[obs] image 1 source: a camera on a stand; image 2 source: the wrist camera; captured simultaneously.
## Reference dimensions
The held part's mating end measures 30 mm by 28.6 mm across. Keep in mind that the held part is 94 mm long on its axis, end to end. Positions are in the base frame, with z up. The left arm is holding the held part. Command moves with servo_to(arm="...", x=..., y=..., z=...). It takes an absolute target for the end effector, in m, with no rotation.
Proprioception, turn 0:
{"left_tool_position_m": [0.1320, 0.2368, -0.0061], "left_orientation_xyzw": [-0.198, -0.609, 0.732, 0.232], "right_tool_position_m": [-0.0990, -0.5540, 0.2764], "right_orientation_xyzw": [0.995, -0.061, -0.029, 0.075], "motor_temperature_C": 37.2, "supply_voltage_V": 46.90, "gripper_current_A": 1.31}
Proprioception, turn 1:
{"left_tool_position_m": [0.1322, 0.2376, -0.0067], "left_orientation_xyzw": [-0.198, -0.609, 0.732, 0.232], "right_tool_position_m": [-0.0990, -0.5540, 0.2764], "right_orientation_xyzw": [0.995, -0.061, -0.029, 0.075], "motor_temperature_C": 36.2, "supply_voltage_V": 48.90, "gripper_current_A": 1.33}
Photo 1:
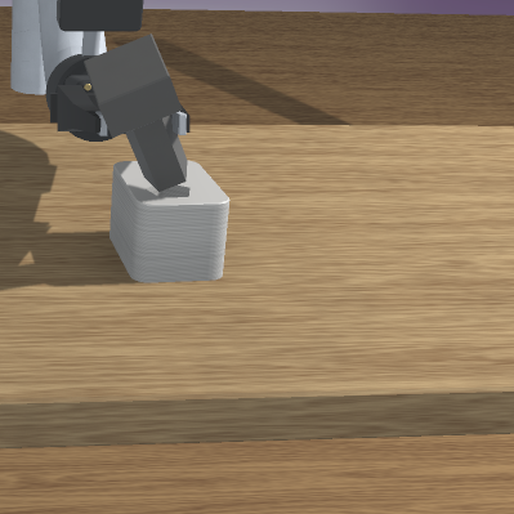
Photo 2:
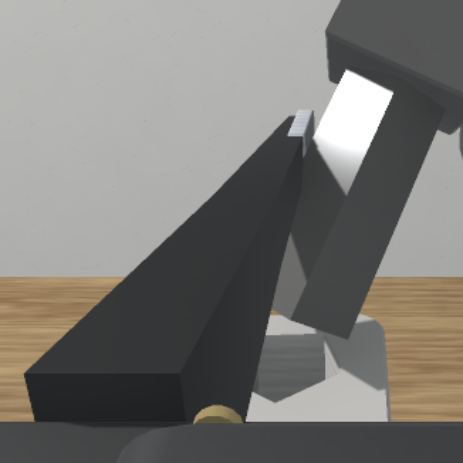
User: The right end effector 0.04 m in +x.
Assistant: servo_to(arm="right", x=-0.0590, y=-0.5540, z=0.2764)
